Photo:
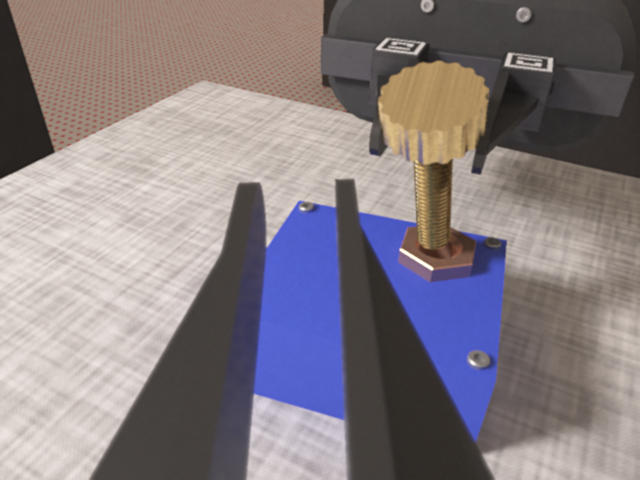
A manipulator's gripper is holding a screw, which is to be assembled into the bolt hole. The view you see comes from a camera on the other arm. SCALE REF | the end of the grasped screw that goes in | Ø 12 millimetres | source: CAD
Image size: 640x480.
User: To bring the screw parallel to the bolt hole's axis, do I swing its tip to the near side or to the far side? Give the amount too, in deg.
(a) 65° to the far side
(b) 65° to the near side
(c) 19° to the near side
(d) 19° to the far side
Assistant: c
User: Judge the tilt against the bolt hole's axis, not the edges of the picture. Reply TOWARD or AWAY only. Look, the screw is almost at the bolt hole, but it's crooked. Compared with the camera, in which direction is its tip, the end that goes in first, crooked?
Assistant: AWAY
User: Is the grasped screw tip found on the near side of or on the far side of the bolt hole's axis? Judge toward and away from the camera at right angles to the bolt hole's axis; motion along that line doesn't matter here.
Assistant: near side
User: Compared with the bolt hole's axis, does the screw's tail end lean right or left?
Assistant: left
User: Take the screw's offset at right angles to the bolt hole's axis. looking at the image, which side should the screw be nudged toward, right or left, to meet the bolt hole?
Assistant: right
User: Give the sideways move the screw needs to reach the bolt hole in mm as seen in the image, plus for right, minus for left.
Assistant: +2.3 mm
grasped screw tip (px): [433, 236]
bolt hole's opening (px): [438, 244]
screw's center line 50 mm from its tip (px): [432, 134]
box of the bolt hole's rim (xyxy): [420, 233, 457, 255]
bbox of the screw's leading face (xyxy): [417, 224, 449, 249]
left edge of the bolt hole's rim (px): [420, 241]
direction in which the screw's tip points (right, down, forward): [0.17, 0.58, 0.79]
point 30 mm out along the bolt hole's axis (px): [451, 172]
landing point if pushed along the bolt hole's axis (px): [431, 245]
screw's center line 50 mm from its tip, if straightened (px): [456, 104]
